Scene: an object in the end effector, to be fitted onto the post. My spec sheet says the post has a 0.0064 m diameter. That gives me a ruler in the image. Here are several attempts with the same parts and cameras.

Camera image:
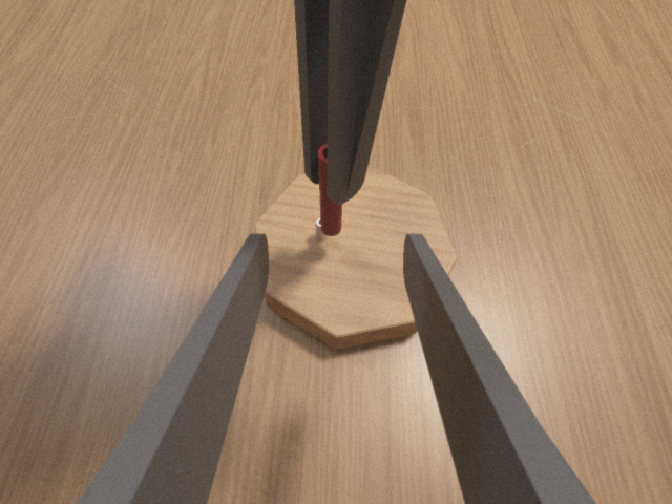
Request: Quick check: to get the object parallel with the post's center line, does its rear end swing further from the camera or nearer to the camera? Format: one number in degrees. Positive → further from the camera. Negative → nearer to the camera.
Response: 1.4
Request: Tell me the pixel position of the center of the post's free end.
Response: (321, 222)
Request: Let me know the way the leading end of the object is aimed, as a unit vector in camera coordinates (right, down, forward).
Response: [-0.01, 0.51, 0.86]
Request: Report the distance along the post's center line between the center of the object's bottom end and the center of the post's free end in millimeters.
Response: 3.1 mm

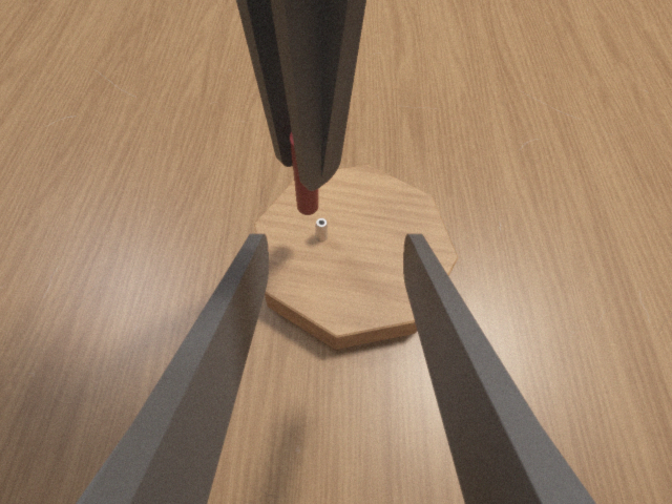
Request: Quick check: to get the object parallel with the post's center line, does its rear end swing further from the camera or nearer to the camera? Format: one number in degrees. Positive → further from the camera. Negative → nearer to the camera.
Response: 10.3
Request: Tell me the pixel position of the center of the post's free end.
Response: (321, 222)
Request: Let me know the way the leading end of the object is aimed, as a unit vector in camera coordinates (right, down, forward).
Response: [-0.04, 0.36, 0.93]
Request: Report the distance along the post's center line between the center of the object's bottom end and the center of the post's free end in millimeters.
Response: 16.5 mm

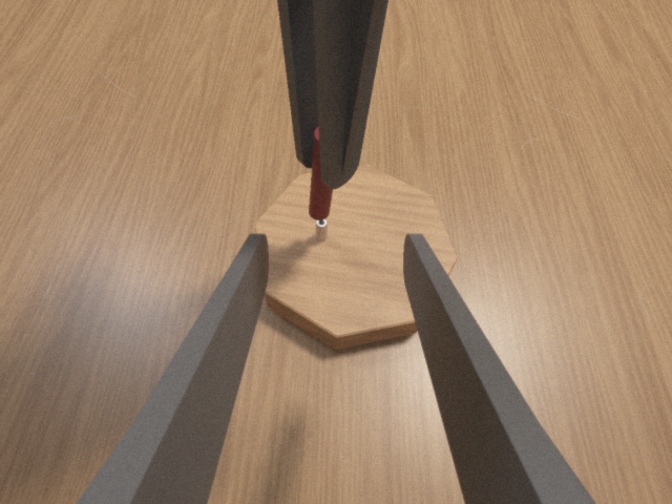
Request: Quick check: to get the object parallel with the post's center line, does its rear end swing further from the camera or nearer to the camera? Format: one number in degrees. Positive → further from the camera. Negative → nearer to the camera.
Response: 3.1
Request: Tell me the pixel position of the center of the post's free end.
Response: (321, 222)
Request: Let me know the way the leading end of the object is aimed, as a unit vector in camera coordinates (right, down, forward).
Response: [-0.10, 0.48, 0.87]
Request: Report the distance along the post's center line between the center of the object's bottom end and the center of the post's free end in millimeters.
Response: 10.1 mm

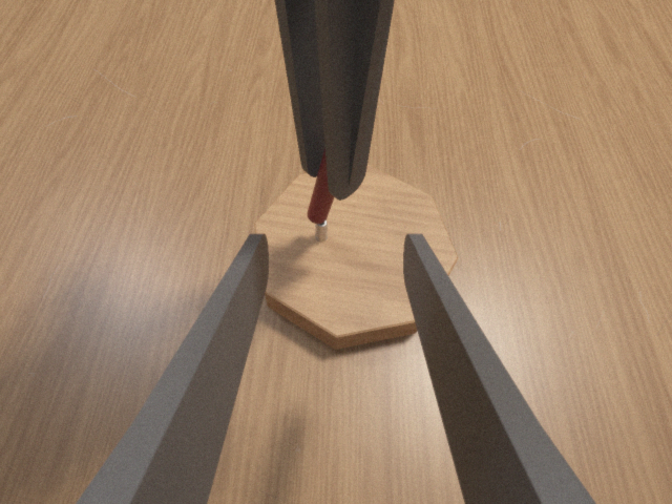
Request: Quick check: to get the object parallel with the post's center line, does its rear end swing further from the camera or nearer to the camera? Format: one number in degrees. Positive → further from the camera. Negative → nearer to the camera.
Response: 5.8
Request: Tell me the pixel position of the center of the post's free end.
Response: (321, 222)
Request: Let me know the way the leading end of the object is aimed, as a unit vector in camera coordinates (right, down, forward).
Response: [-0.20, 0.43, 0.88]
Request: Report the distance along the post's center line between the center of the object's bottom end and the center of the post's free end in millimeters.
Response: 5.4 mm

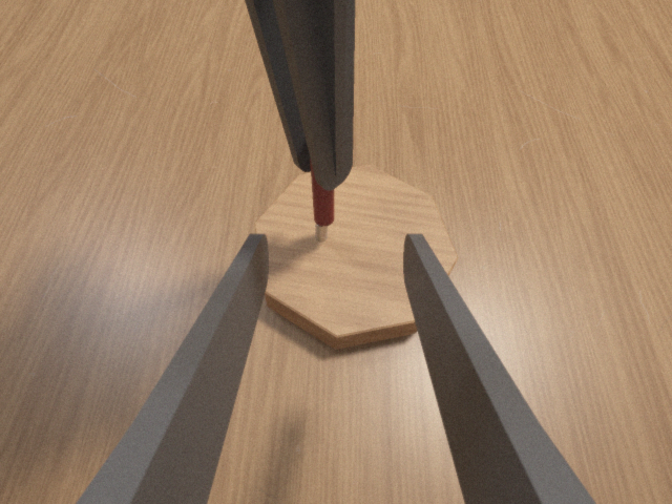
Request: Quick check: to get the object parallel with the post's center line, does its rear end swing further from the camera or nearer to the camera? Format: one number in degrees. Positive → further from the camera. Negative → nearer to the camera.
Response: -3.0
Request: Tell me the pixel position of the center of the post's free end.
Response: (321, 222)
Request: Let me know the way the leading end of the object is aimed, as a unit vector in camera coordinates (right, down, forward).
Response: [0.00, 0.57, 0.82]
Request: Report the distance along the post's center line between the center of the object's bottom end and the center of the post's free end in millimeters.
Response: 3.2 mm

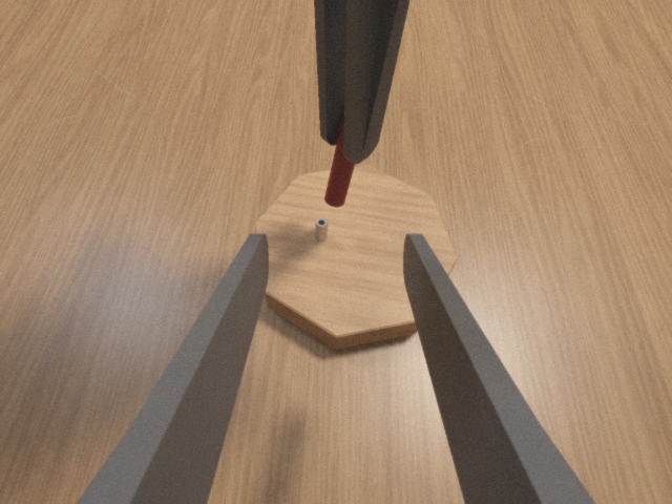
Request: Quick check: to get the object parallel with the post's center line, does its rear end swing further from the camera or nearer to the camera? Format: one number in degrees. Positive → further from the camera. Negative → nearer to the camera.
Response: -10.1
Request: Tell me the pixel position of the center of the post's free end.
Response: (321, 222)
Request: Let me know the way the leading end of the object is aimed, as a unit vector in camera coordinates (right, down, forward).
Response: [-0.19, 0.65, 0.73]
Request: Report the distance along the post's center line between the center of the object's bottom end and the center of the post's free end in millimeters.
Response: 10.6 mm

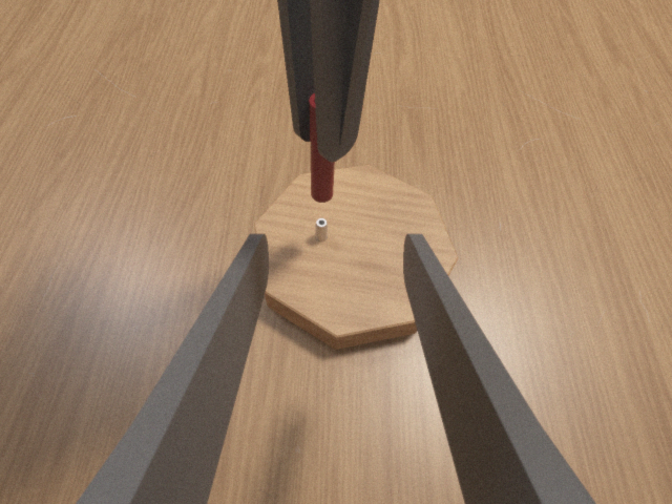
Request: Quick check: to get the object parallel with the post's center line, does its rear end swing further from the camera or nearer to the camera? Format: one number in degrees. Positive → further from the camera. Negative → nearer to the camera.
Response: 0.0
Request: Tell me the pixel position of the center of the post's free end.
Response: (321, 222)
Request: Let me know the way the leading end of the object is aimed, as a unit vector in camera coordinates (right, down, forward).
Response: [-0.04, 0.53, 0.85]
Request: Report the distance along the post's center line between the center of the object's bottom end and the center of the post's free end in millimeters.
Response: 21.9 mm

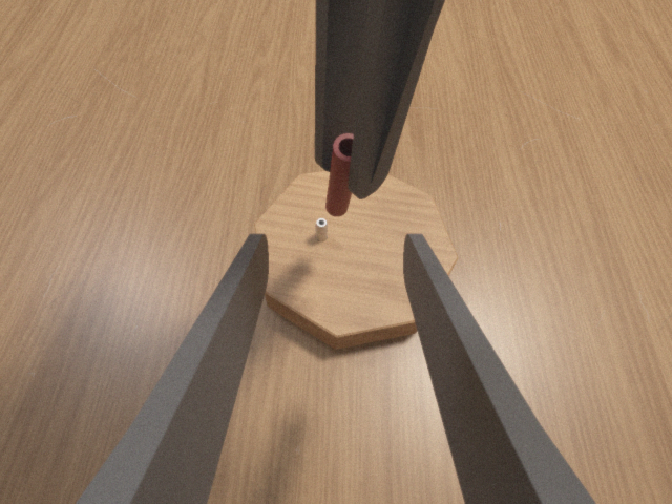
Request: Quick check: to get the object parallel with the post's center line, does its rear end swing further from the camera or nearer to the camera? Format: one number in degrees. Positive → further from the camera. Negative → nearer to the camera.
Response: 15.7
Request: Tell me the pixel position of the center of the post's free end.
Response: (321, 222)
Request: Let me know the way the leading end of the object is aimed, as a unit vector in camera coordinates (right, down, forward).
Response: [-0.07, 0.27, 0.96]
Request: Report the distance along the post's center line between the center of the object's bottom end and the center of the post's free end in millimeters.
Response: 23.7 mm
